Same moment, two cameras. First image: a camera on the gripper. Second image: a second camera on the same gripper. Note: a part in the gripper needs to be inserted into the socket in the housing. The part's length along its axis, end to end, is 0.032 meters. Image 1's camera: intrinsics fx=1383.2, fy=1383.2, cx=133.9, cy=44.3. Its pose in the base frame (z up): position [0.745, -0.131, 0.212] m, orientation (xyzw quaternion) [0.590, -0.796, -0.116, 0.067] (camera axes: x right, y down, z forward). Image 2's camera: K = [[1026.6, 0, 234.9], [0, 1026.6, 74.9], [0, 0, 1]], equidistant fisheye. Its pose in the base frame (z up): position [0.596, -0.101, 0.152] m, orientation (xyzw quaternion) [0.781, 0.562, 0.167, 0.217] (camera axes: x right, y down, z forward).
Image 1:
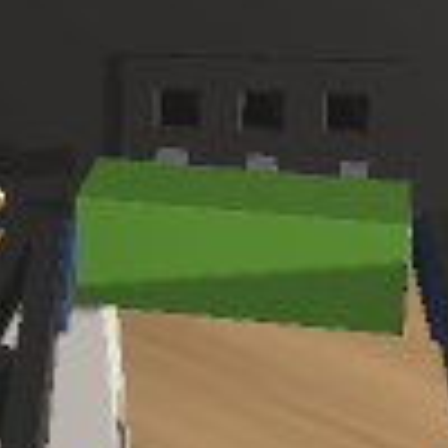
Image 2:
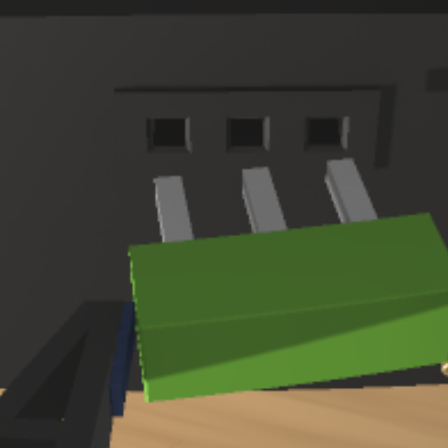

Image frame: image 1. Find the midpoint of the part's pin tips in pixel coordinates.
x=262, y=168

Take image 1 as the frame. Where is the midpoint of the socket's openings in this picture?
x=261, y=112

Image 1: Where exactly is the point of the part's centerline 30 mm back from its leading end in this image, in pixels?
x=239, y=258

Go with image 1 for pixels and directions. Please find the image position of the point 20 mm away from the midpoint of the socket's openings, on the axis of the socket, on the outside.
x=270, y=160

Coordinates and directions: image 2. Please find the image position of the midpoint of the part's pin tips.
x=254, y=178

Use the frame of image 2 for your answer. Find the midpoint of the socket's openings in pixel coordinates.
x=247, y=135

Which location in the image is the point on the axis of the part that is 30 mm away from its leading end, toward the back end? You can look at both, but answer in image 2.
x=300, y=334

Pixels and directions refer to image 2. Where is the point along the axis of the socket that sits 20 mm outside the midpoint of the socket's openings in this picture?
x=251, y=219

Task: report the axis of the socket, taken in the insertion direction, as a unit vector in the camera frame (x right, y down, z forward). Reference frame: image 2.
[-0.02, -0.53, 0.85]

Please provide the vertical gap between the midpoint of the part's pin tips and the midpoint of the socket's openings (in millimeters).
15 mm

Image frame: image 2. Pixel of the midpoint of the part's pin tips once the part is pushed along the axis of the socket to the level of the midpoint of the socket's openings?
x=251, y=118

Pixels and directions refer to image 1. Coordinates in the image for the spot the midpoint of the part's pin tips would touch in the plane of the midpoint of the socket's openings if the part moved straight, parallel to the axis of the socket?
x=256, y=132

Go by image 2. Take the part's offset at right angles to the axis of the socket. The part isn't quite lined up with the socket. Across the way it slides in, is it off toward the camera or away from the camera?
toward

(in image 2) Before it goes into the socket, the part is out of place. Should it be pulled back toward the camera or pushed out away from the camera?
Pushed out

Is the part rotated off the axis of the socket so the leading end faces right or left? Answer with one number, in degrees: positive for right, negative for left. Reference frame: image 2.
-8

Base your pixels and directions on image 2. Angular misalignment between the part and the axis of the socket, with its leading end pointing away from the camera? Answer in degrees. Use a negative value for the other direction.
-1

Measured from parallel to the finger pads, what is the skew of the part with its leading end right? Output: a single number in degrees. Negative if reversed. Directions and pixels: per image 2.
-9

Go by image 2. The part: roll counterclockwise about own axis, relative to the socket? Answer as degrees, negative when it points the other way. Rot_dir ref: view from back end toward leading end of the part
0
